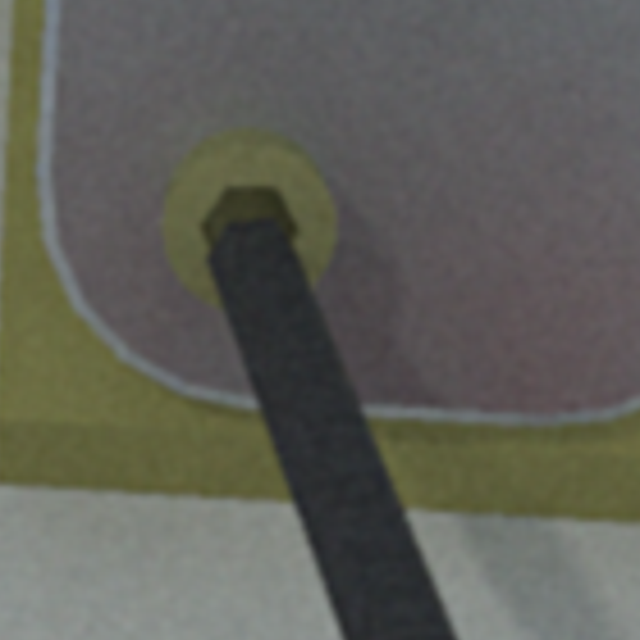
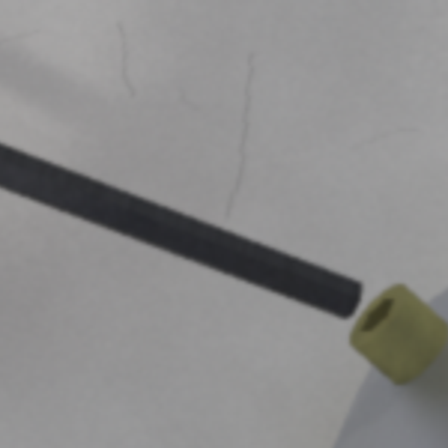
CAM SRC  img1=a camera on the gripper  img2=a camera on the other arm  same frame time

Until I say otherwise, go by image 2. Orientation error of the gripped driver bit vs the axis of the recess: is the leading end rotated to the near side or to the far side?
Near side
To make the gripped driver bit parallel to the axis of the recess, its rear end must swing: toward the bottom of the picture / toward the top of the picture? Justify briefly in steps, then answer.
Leading end at [356, 302]
30 mm back along its center line: [61, 189]
If it were straight, that would be at [124, 97]
The difference has a component of 111.4 px toward the bottom of the picture
At about 10.84 px/mm, that's 111.4 / 10.84 = 10.3 mm
Its rear end leans asin(10.3 / 30) = 20° that way, so its leading end points toward the top of the picture
Answer: Up
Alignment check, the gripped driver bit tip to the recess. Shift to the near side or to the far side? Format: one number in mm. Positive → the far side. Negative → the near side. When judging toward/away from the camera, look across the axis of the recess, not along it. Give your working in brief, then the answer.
Leading end at [356, 302], recess at [377, 315]
Gap along the axis ≈ 2.3 mm
Pushed straight in, it lands at [373, 317]
Its miss has a component of 1.6 px to the far side
Scale that way ≈ 3.53 px/mm
Offset = 1.6 / 3.53 = 0.5 mm
Answer: -0.5
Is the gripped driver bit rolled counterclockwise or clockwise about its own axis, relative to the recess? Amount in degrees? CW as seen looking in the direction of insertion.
Counterclockwise, 6 degrees
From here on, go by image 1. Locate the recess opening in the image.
[249, 229]
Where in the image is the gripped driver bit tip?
[249, 251]
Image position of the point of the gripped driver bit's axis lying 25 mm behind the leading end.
[370, 563]
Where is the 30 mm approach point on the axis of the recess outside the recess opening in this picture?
[268, 364]
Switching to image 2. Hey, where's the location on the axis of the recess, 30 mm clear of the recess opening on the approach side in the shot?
[147, 111]
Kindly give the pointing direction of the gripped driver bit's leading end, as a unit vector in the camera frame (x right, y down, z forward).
[0.90, 0.35, 0.25]
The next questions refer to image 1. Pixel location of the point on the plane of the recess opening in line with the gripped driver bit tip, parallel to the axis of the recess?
[248, 243]
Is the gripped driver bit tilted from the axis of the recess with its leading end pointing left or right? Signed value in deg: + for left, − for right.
10
